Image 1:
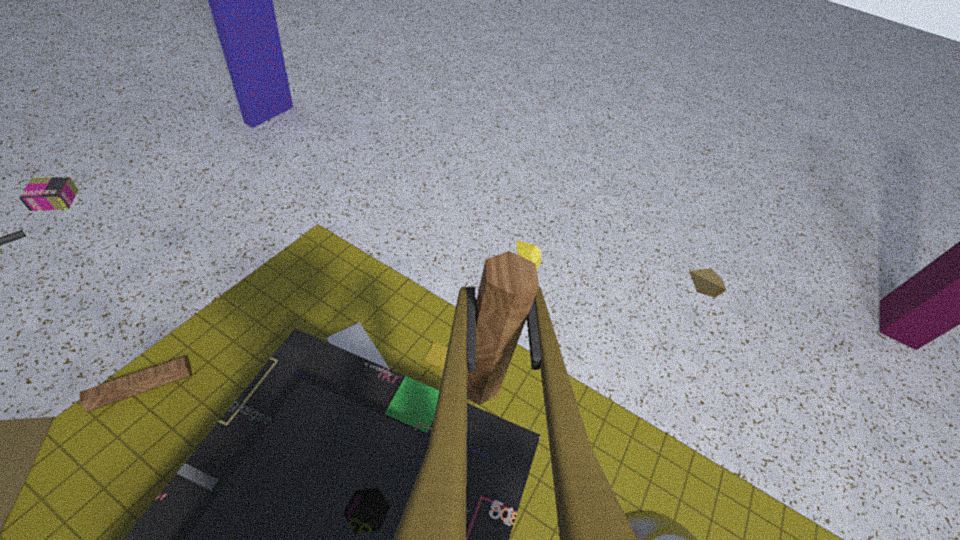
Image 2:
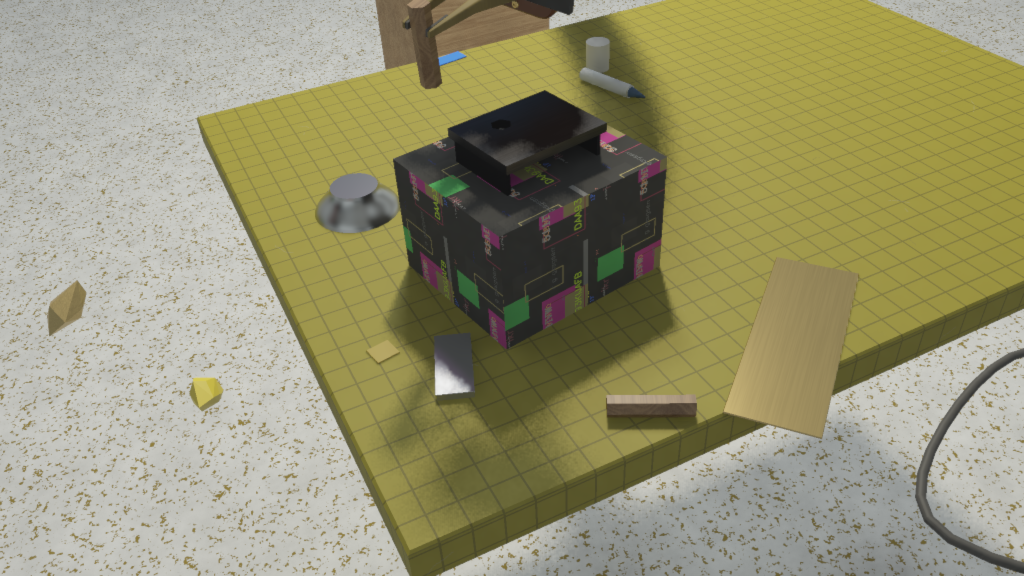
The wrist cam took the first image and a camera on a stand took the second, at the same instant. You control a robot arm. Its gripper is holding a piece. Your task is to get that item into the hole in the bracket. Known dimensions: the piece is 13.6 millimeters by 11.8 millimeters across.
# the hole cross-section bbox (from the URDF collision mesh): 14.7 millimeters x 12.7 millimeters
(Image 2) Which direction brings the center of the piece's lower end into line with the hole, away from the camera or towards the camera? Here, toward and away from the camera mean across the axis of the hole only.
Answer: away
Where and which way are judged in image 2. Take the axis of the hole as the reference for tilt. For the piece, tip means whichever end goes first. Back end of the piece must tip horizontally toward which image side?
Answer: Right
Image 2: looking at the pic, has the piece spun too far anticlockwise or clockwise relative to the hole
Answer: anticlockwise
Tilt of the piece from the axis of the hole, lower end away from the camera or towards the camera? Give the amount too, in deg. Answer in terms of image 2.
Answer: away, 2°
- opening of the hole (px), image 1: (367,510)
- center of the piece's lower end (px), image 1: (478,384)
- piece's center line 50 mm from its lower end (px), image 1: (510,277)
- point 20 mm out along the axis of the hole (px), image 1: (363,493)
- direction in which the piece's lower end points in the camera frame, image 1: [-0.15, 0.67, 0.73]
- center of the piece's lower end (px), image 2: (431,84)
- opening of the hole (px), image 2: (501,124)
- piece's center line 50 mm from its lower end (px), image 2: (418,6)
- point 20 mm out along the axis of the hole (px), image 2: (499,96)
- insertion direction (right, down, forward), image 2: [0.05, 0.78, 0.62]
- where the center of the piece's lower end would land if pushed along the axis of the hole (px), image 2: (437,133)
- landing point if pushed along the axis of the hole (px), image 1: (466,426)
